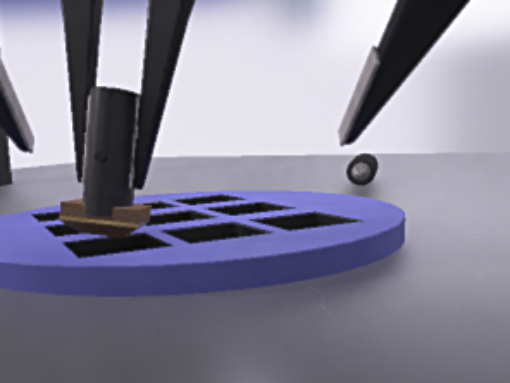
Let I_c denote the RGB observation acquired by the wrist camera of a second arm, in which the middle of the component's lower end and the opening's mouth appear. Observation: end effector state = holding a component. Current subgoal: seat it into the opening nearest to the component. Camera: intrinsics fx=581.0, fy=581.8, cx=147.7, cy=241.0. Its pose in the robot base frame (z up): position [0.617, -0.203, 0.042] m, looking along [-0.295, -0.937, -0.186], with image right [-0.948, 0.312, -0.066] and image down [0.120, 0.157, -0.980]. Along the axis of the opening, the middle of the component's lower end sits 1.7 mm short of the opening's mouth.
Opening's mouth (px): [114, 244]
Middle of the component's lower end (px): [106, 233]
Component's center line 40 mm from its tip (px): [116, 110]
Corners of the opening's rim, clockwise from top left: [63, 242], [143, 232], [171, 245], [80, 257]
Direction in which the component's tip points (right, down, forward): [-0.09, 0.99, 0.13]
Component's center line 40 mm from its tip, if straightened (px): [96, 110]
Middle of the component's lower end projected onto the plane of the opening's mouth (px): [106, 238]
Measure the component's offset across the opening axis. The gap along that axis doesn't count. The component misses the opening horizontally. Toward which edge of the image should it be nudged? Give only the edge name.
right
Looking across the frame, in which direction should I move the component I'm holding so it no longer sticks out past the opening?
To the right.
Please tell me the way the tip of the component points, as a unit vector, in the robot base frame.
[0.17, 0.01, -0.99]
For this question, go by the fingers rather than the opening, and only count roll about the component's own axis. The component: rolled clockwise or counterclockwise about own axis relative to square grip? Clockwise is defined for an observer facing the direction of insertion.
Counterclockwise
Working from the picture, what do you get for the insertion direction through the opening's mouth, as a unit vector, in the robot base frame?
[0.00, 0.00, -1.00]
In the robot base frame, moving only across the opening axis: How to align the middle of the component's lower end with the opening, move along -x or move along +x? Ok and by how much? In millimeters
+x, 0.2 mm
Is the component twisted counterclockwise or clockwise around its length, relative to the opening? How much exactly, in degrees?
Clockwise, 27.0 deg
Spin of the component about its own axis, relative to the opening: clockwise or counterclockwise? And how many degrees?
Clockwise, 27.0 deg
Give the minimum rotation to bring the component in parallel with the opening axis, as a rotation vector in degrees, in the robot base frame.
[0, 10, 0]
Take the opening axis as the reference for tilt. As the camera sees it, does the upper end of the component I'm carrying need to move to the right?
No
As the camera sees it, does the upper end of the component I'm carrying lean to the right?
Yes
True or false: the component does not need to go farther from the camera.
True
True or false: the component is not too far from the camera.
False
